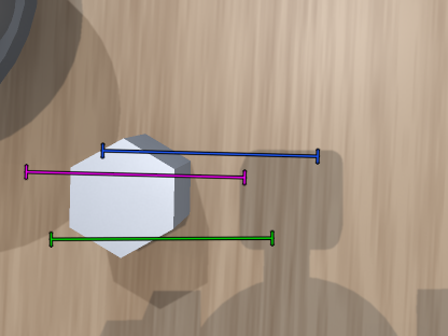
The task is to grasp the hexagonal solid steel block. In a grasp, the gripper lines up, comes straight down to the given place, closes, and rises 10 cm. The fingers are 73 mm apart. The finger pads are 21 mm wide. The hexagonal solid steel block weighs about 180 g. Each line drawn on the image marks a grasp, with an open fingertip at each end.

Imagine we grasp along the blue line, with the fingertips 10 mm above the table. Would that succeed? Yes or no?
No
